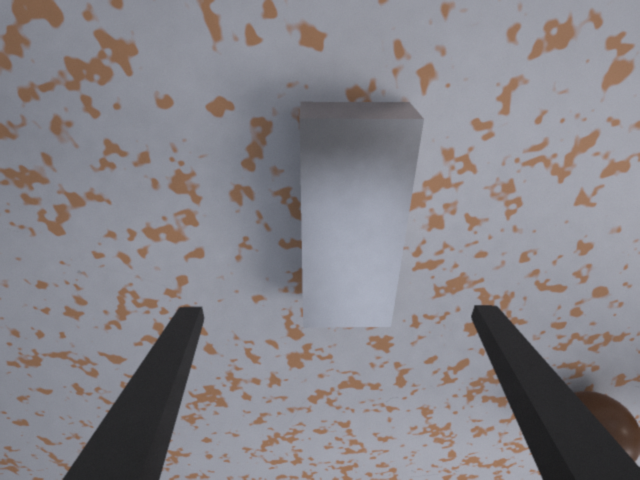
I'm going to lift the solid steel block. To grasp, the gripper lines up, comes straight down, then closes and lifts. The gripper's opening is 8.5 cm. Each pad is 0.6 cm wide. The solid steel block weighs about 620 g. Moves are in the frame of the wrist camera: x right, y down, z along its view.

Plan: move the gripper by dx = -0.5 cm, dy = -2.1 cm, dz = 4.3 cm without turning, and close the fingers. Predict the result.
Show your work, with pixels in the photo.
Open fingertips: (222, 242) and (421, 242)
Their height above the table: 0.9 cm
Way in: clear.
The fingers overlap it by 1.2 cm from their tips.
Width at the pads: 4.0 cm
Once gripped, the pads press on it head-on.
Weight: about 620 g
Center of mass: (350, 227), 0.9 cm horizontally from the middle of where it's gripped
The pads can hold that.
Answer: It's held firmly, and lifts cleanly.
